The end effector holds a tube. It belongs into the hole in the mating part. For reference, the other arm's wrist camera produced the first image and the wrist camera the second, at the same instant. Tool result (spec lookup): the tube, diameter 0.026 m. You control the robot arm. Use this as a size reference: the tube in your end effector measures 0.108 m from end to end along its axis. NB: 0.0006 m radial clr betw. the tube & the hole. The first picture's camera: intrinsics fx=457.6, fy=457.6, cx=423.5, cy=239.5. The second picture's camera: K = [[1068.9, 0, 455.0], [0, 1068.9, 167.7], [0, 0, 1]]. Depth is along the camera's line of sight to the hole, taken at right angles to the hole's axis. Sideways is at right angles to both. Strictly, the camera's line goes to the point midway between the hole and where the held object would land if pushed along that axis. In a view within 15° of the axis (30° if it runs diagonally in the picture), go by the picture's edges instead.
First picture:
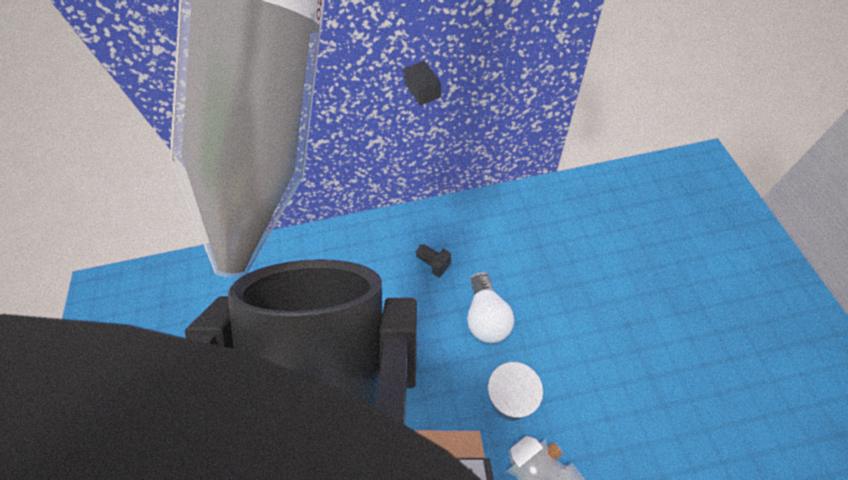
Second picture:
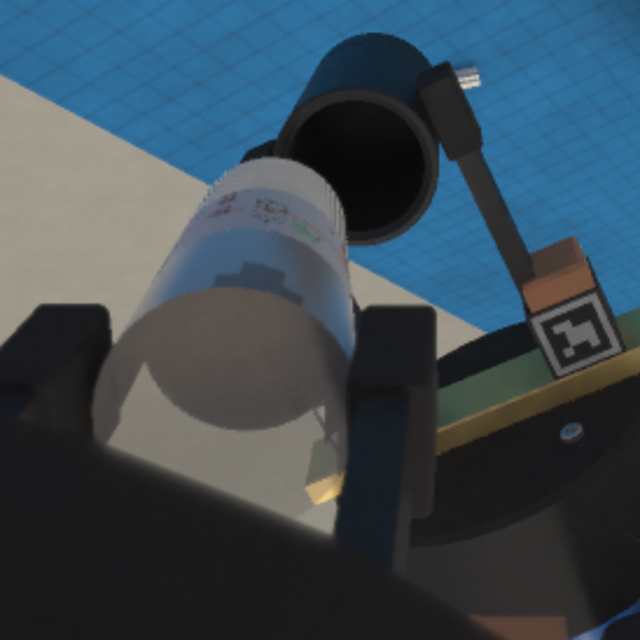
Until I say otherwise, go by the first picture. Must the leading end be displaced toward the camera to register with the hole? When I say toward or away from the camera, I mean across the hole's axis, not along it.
yes
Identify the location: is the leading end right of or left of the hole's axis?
left
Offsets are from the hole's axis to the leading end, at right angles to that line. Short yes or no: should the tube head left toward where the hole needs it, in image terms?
No
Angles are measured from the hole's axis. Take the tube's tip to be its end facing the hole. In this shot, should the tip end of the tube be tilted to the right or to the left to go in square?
It should be tilted to the right.
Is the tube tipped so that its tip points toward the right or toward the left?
Its tip points toward the left.
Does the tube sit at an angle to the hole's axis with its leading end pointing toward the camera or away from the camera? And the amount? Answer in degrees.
toward, 1°
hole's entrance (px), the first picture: (307, 282)
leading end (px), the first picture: (231, 272)
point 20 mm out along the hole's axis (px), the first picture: (302, 193)
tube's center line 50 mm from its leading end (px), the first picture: (252, 34)
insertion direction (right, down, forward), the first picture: [-0.02, 0.96, 0.28]
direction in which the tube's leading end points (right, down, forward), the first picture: [-0.17, 0.97, 0.20]
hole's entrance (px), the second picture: (355, 169)
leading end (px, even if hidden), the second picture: (277, 205)
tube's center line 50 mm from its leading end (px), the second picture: (262, 268)
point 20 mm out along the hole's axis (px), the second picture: (346, 201)
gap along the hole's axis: 0.19 cm
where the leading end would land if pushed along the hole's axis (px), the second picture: (279, 202)
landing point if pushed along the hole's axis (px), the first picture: (231, 280)
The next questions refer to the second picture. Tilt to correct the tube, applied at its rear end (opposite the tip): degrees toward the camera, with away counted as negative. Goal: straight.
-9°
